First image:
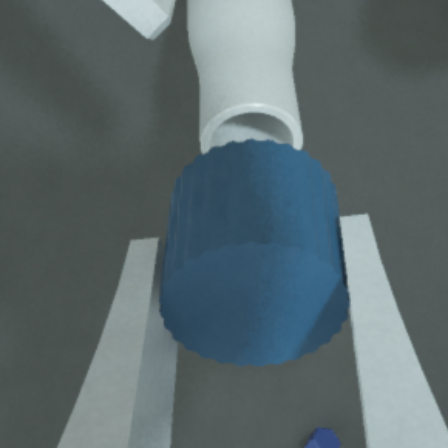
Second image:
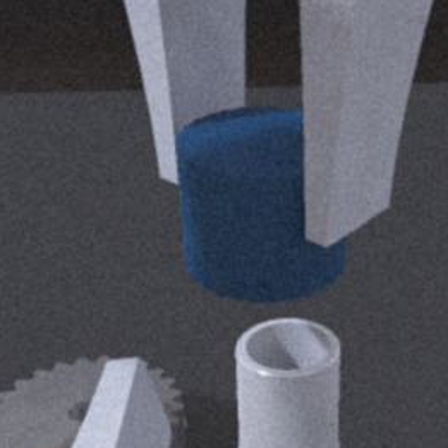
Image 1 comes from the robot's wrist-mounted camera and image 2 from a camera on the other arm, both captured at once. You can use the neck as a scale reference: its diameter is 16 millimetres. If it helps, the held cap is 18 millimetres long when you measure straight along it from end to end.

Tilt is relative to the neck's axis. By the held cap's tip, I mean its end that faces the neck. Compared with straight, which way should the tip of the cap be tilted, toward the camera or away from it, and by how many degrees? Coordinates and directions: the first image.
Toward the camera, 3°
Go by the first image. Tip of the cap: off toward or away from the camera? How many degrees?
Away, 3°
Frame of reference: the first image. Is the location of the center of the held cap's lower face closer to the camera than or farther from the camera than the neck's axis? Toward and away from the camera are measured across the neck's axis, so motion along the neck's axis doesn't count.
Closer
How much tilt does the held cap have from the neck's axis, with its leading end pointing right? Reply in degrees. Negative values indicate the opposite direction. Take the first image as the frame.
+3
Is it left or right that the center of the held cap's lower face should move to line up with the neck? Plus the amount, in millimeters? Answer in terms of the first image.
0 mm
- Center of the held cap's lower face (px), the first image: (254, 203)
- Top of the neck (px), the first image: (252, 144)
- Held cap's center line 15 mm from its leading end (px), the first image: (255, 288)
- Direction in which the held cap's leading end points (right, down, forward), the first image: [-0.06, -0.63, 0.77]
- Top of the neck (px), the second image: (288, 345)
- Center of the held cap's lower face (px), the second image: (267, 257)
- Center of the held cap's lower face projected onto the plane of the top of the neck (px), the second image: (269, 358)
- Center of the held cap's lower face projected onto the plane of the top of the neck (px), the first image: (247, 123)
